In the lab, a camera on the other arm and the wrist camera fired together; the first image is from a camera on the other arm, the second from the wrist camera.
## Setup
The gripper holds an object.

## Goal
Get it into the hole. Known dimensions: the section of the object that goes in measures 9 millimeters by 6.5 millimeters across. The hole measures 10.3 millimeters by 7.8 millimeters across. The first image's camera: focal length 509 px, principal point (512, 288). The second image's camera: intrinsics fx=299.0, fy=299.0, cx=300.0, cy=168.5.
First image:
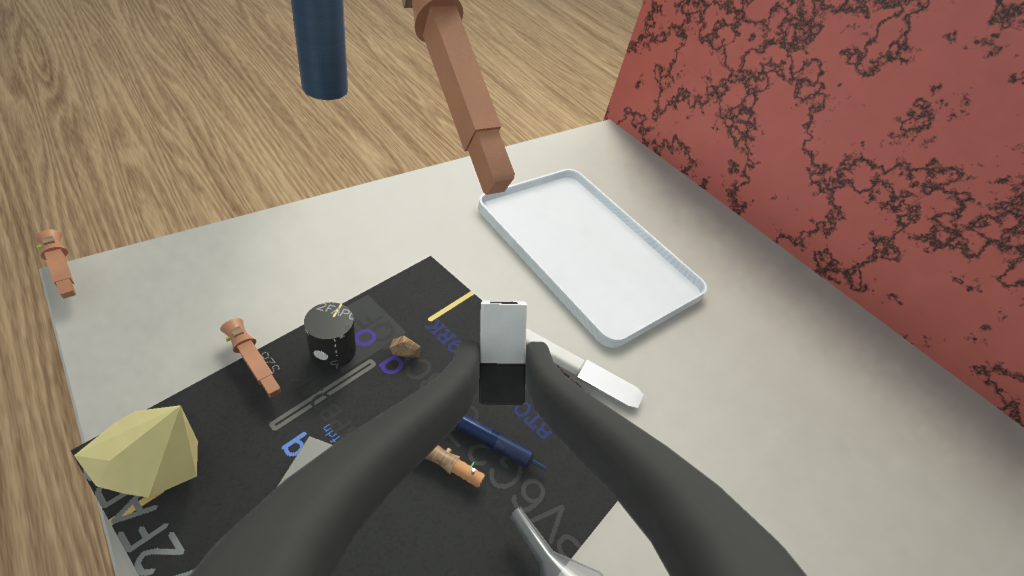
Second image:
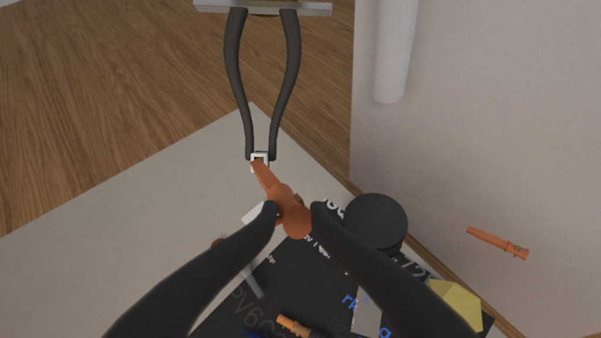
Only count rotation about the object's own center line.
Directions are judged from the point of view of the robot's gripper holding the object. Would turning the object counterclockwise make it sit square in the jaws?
no
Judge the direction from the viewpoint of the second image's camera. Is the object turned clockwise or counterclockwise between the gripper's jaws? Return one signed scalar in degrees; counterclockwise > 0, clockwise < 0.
20
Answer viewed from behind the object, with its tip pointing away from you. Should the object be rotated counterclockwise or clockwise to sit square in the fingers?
clockwise
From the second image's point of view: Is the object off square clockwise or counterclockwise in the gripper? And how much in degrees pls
counterclockwise, 20 degrees
